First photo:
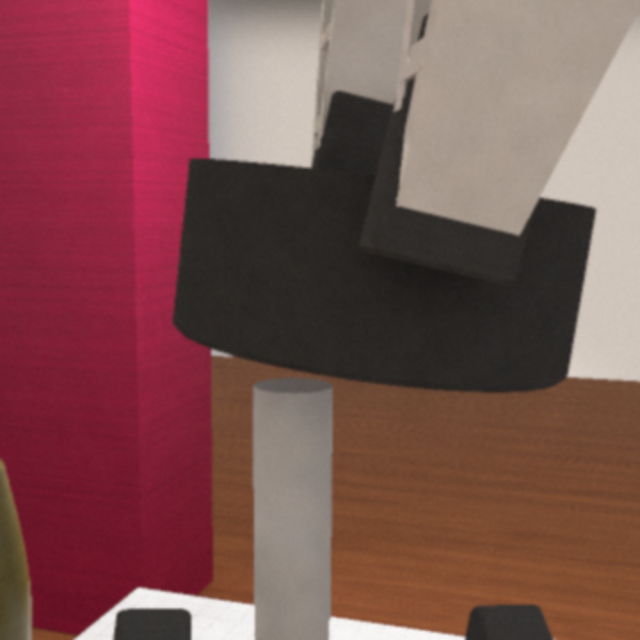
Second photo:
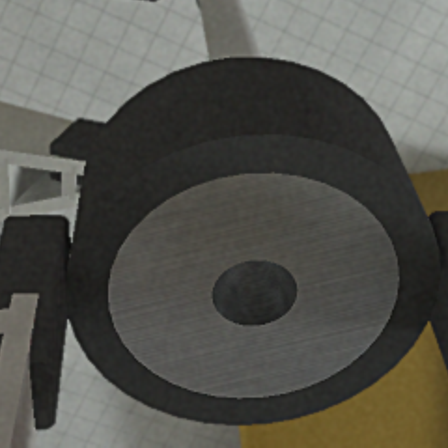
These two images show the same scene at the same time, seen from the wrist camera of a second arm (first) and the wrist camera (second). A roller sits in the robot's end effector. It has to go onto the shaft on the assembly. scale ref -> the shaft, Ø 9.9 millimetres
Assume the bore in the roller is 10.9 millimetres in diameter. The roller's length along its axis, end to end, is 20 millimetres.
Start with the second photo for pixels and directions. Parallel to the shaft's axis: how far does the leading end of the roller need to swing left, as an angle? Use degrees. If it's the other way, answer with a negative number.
+3
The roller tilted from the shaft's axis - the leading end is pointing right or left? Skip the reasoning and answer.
right
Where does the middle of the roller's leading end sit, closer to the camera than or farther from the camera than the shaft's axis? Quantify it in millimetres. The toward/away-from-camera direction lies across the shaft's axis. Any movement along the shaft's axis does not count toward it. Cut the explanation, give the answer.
farther, 8.1 mm
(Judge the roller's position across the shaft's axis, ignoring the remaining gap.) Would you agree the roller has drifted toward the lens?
No
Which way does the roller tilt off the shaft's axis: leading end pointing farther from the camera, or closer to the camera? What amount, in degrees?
closer, 6°
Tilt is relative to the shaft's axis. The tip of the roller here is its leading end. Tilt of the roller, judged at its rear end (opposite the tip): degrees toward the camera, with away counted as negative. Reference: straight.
-6°
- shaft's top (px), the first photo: [293, 385]
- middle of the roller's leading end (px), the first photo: [366, 348]
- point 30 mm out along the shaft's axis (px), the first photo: [294, 140]
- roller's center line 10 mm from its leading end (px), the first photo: [377, 267]
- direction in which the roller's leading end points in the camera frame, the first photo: [-0.12, 0.98, 0.15]
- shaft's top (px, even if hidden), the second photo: [253, 126]
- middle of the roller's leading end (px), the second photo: [241, 194]
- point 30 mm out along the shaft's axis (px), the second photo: [284, 241]
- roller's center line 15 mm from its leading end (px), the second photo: [251, 265]
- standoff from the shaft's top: 4.9 mm
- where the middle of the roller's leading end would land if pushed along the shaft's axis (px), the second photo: [238, 178]
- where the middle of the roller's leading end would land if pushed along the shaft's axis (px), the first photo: [366, 387]
